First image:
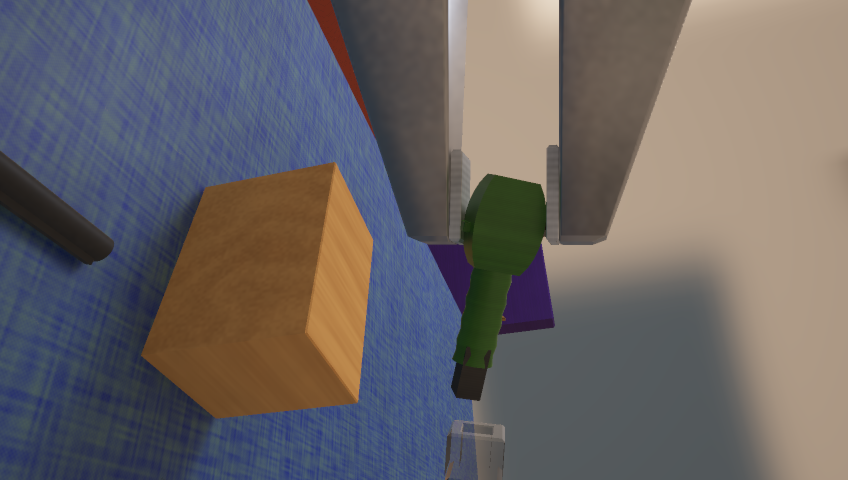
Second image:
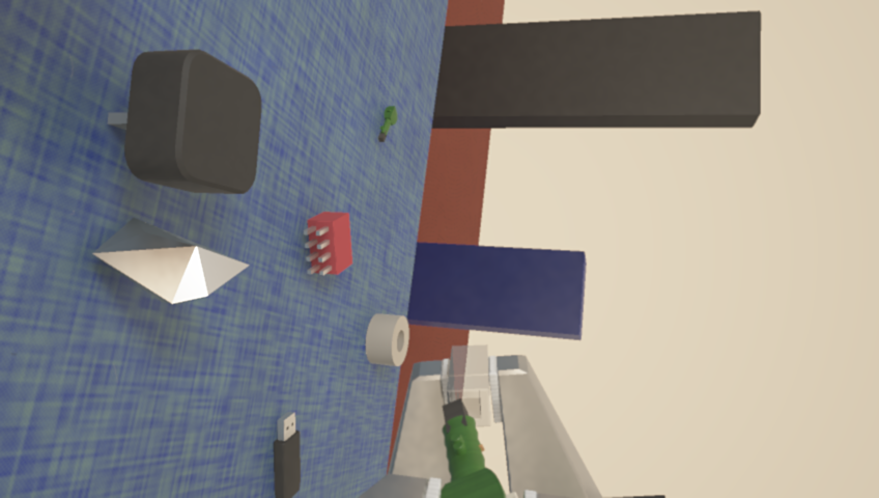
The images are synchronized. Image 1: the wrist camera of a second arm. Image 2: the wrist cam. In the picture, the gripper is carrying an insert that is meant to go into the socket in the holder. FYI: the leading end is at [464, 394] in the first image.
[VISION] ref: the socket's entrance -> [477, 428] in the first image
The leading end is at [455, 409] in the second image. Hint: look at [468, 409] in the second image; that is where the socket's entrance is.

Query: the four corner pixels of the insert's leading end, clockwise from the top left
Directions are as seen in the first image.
[450, 387], [473, 391], [479, 401], [455, 397]
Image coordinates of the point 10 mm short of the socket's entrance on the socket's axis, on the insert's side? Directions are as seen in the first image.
[481, 364]
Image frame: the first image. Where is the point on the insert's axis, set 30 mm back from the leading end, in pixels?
[505, 212]
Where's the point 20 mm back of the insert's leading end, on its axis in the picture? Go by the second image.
[470, 481]
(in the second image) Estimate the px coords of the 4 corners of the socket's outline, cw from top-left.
[456, 399], [479, 398], [480, 418], [458, 419]
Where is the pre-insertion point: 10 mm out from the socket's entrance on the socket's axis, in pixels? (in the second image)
[467, 435]
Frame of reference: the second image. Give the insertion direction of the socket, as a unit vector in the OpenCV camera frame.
[0.07, -0.24, 0.97]
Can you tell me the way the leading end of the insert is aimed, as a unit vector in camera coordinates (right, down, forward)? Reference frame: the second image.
[-0.10, -0.35, 0.93]
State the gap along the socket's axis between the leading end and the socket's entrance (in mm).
5 mm
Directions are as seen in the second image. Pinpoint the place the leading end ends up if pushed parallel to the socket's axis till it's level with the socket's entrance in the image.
[456, 398]
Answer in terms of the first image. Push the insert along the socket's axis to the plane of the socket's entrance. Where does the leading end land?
[463, 422]
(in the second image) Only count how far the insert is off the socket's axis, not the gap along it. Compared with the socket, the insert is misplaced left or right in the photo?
Left
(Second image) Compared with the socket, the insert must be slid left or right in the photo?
Right
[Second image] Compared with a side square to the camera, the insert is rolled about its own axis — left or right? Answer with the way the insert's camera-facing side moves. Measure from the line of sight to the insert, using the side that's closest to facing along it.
Left
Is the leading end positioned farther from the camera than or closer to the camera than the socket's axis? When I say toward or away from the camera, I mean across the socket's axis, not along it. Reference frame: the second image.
Closer
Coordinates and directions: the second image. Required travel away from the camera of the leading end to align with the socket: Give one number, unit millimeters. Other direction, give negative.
2
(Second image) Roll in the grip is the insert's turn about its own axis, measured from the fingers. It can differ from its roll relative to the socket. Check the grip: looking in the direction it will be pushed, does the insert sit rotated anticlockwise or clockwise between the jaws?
It sits rotated anticlockwise between the jaws.
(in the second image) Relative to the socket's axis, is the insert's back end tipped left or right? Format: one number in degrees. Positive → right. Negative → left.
10
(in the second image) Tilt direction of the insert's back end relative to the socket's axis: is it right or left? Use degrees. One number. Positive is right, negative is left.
10
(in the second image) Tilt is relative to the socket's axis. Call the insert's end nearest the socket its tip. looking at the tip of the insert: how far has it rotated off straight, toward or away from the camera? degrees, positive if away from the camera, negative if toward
-7°
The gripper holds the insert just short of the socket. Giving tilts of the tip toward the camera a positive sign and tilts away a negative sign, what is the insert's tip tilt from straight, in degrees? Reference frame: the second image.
+7°
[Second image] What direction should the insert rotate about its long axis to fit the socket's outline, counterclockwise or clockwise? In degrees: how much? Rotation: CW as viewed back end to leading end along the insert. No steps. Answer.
Clockwise, 18°
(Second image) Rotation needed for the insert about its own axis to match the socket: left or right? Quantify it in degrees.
Right, 18°
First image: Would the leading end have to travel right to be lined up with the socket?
Yes
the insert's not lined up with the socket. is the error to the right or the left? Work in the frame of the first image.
to the left
